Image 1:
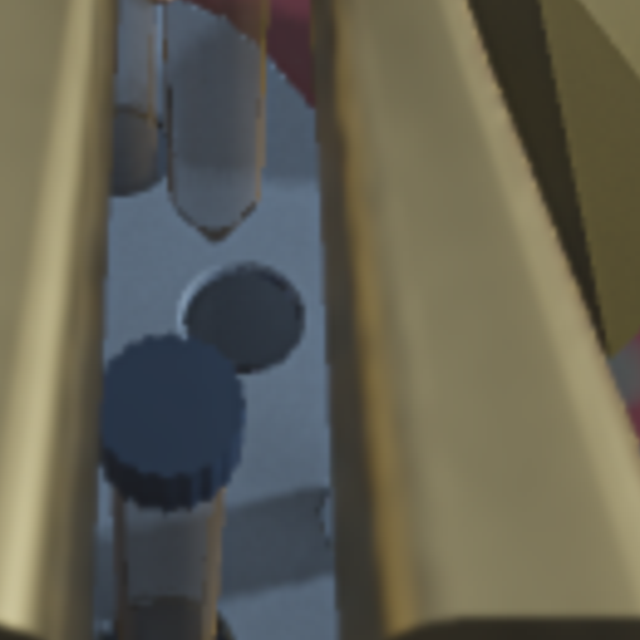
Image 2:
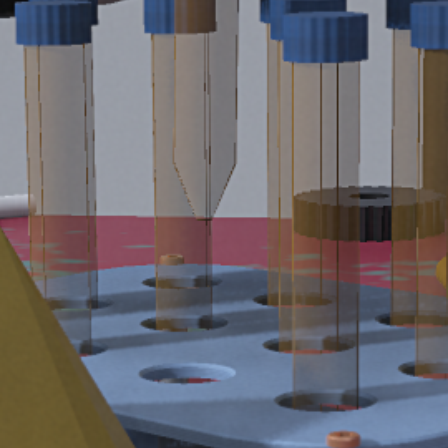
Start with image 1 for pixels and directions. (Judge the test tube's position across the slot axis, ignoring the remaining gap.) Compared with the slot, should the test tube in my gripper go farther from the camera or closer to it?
It should go farther from the camera.
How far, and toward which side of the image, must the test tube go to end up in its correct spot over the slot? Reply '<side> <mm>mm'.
right 3.1mm
